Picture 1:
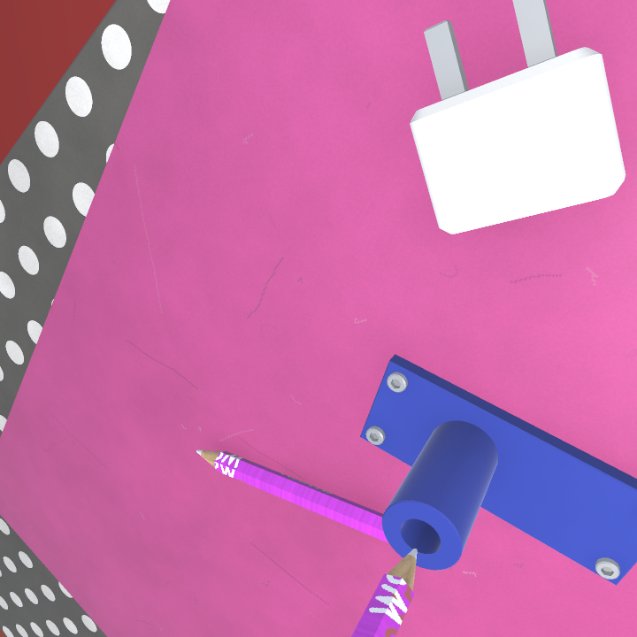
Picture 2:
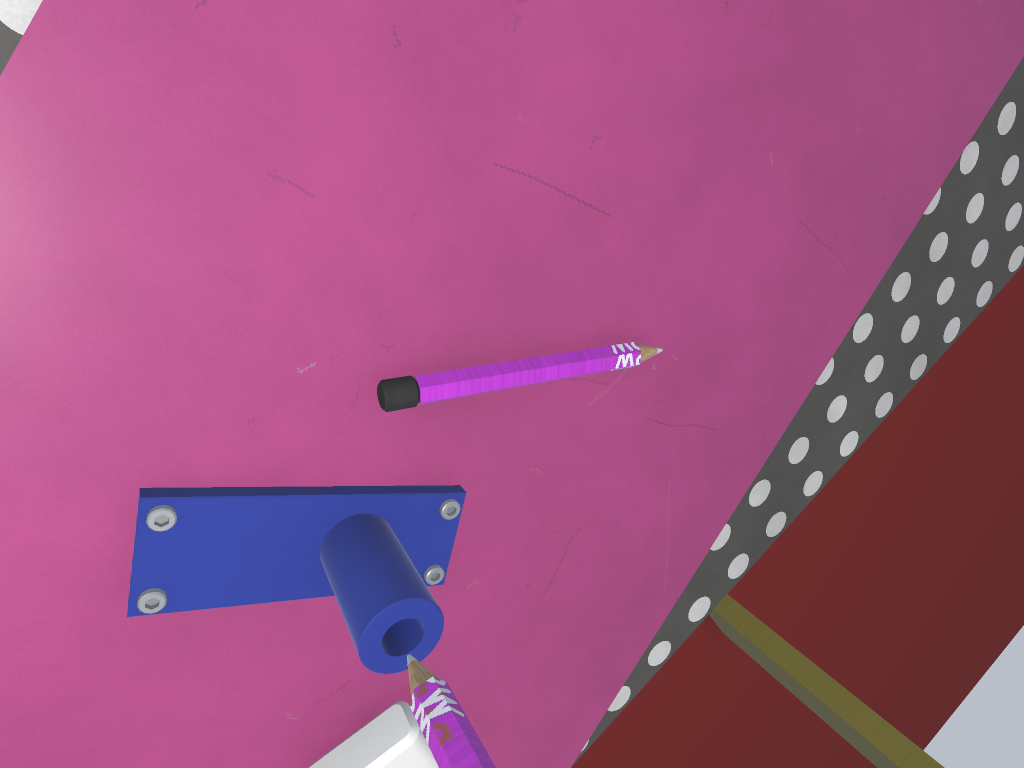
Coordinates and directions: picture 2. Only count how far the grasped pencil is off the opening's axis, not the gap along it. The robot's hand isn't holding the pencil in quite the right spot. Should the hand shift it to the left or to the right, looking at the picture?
It should shift it to the right.
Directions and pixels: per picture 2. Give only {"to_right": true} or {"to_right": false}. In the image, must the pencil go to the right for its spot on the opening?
{"to_right": true}
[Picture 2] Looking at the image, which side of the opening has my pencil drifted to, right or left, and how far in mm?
Left, 0.8 mm
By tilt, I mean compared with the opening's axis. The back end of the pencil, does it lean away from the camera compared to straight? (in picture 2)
No
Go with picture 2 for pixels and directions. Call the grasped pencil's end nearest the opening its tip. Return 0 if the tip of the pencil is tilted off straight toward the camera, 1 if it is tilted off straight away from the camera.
1
